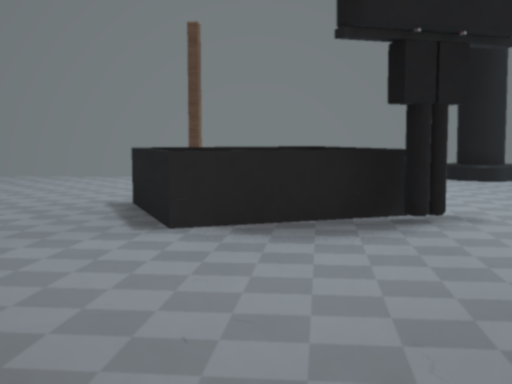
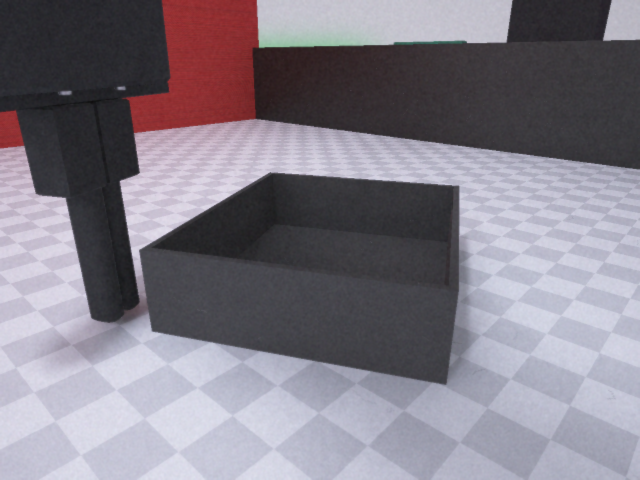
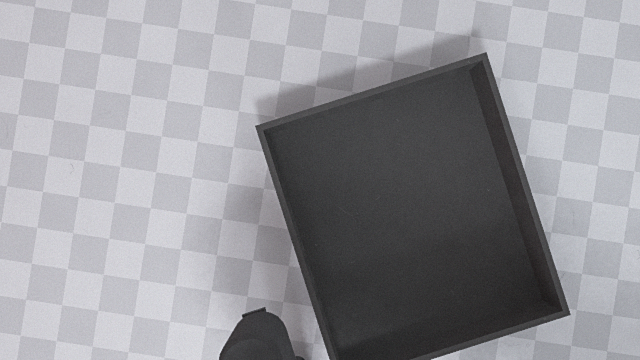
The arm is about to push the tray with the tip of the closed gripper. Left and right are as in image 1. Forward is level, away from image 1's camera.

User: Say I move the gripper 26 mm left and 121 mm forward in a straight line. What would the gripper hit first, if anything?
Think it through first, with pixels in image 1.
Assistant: Path of the gripper's tip: (424, 214) to (354, 196)
Height above the table: 4 mm to 4 mm
After 18 mm, a finger hits the tray at (397, 163).
Answer: The tray
